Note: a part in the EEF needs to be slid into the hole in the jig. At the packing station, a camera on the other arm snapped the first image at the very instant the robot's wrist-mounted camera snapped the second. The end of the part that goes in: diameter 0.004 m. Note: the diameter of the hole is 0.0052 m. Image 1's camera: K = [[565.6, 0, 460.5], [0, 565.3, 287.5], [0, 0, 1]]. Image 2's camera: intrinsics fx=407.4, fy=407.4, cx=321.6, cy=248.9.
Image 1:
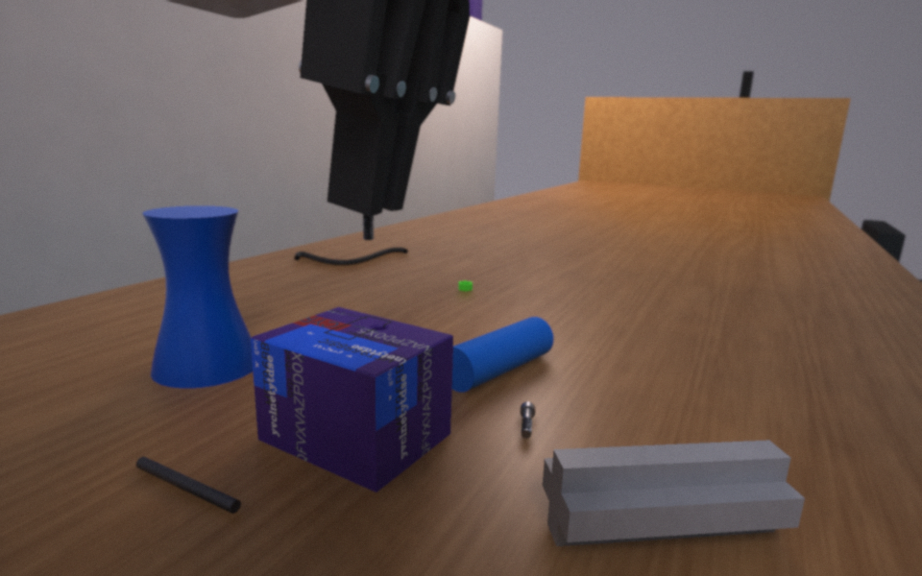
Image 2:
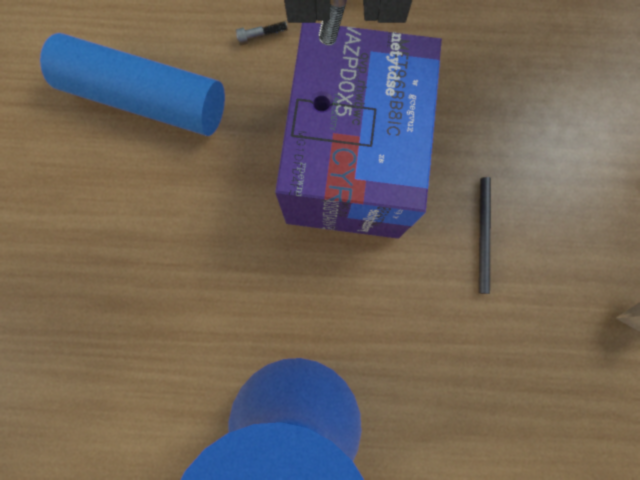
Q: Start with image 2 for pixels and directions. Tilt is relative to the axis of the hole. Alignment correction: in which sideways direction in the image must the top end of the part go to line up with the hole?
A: Left
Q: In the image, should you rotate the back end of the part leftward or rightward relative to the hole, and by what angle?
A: Leftward, 9°
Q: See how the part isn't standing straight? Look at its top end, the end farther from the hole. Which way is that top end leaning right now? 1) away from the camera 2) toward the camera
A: 1
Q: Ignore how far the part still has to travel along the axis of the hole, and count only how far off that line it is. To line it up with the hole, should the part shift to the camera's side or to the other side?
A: the other side
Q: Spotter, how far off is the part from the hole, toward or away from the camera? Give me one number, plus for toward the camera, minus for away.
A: +4 mm
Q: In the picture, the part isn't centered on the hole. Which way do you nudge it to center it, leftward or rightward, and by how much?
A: Leftward, 1 mm
